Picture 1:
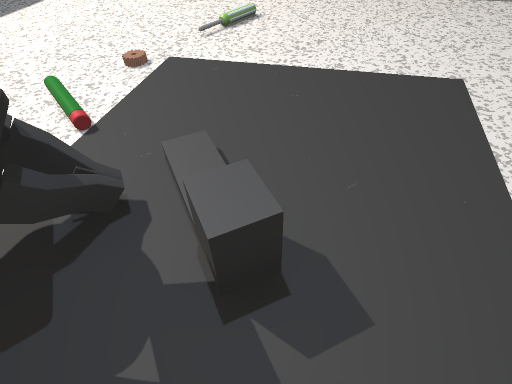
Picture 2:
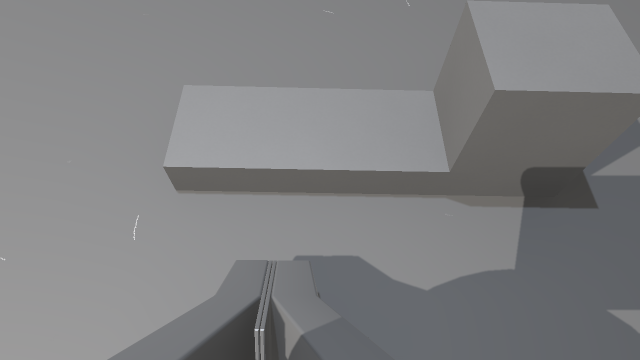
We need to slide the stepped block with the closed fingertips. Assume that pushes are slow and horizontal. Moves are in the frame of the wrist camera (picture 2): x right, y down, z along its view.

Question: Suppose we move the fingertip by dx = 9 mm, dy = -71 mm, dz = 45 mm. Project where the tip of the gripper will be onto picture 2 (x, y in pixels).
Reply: (308, 85)

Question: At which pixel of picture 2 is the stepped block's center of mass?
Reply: (430, 121)

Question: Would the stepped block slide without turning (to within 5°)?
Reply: No.
